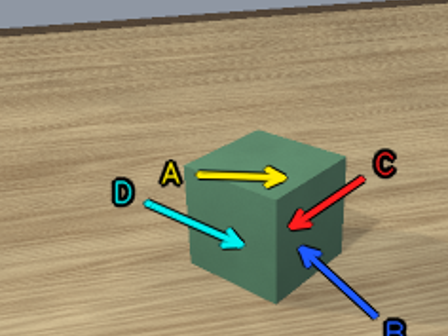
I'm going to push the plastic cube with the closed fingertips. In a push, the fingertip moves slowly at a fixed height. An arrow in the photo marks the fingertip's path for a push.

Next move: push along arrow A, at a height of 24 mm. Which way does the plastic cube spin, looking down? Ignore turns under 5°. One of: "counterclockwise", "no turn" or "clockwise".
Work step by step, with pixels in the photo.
The push goes from (199, 174) to (282, 177).
In the photo, it goes mostly right.
The center of mass is at (266, 211). Projected to the push's height, it's at (266, 202).
The push's line passes above the center of mass.
Pushing right, above the center of mass, turns it clockwise.
Answer: clockwise
